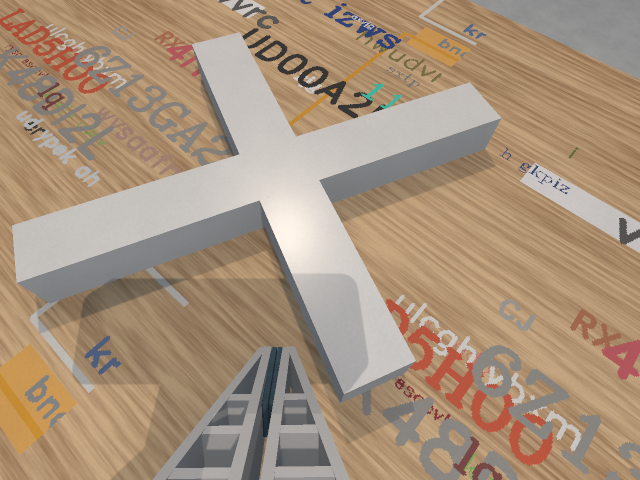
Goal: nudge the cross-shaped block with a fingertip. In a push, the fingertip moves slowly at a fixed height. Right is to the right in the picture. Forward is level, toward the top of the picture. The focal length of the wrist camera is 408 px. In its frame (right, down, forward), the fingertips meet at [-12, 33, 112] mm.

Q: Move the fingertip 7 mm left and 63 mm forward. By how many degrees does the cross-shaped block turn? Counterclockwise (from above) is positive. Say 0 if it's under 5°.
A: 0
